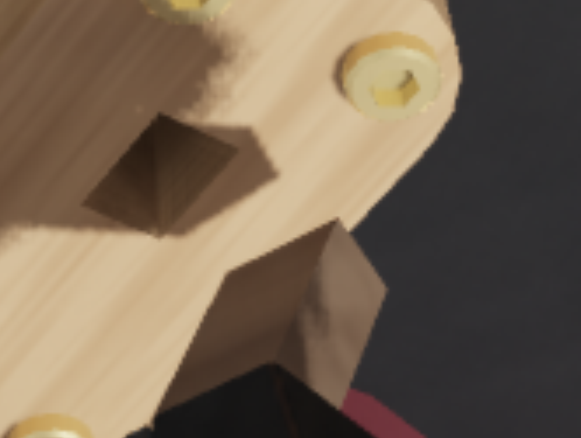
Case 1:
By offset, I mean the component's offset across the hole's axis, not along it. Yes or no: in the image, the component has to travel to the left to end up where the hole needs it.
Yes
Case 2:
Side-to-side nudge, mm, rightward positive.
-7.7 mm
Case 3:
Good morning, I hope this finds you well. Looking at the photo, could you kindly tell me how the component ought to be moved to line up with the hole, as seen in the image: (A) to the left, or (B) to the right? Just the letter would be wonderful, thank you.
A
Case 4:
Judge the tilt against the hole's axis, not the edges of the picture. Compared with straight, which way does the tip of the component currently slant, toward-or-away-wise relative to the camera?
Away from the camera
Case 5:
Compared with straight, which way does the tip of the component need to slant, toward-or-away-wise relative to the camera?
Toward the camera
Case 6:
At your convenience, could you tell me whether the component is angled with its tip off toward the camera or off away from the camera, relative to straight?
Away
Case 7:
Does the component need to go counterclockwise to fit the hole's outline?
Yes
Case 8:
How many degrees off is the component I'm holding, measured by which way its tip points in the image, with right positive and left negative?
17°
